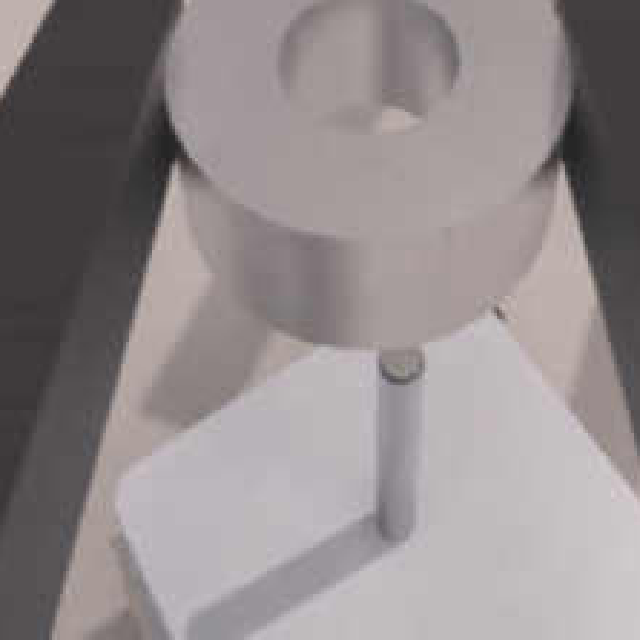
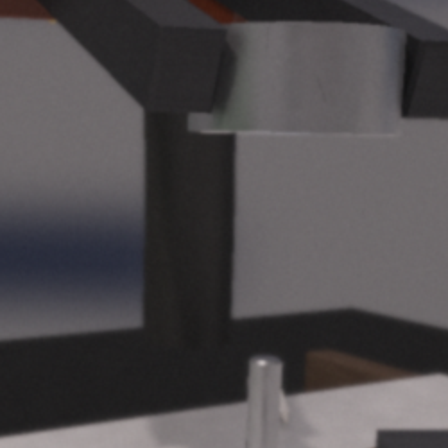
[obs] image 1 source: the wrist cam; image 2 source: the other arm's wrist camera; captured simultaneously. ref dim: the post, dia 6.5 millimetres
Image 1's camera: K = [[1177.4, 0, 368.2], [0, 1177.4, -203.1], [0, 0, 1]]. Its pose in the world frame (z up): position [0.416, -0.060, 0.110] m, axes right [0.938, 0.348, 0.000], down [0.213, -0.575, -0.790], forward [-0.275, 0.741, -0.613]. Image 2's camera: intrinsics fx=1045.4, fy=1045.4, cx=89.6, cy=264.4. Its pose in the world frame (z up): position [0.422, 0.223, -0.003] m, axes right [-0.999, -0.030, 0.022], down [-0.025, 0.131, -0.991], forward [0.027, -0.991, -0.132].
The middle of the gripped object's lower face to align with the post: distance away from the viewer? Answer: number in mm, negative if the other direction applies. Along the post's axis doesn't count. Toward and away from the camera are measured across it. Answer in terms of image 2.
-3
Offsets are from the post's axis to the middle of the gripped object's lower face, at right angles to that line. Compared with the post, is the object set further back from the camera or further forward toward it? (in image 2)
Further back
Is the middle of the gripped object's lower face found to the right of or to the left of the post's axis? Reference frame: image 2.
Right
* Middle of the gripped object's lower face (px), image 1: (368, 172)
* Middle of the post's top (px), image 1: (400, 358)
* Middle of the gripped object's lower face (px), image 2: (292, 134)
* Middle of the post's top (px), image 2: (265, 358)
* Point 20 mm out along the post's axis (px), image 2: (270, 259)
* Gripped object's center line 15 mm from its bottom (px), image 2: (295, 57)
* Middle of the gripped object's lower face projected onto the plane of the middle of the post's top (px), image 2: (281, 355)
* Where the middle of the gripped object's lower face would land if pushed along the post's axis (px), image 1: (368, 369)
